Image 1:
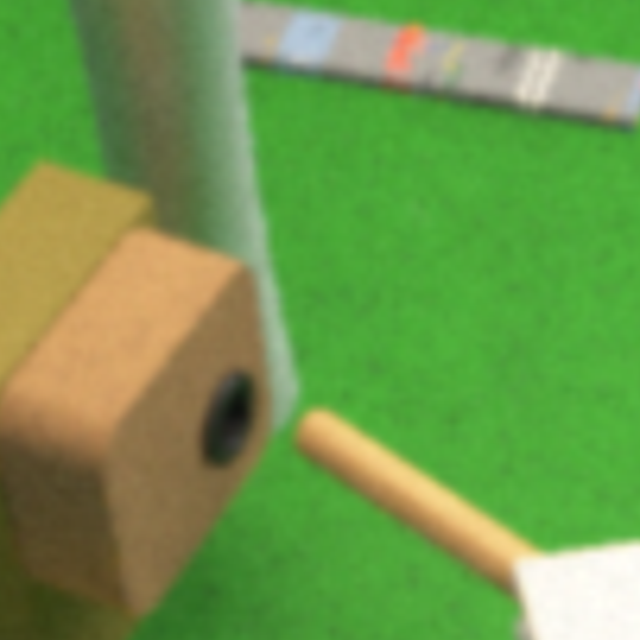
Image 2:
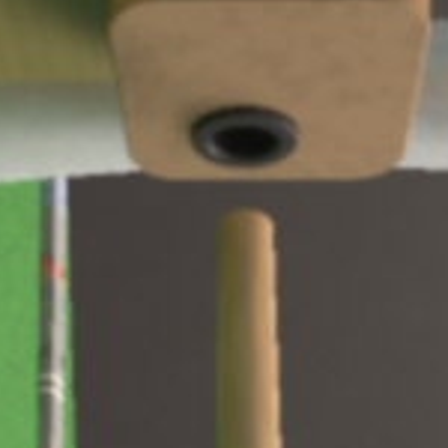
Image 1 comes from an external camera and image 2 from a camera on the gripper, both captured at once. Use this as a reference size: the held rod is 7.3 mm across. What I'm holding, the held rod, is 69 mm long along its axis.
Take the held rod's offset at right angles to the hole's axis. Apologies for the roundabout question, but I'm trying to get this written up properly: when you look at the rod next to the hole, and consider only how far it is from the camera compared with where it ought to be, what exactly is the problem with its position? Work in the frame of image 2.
It's too far from the camera
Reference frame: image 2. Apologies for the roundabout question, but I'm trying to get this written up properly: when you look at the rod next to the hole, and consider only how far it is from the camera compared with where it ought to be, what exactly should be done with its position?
Move it closer to the camera
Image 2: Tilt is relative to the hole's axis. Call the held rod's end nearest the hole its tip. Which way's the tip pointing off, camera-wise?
Away from the camera.
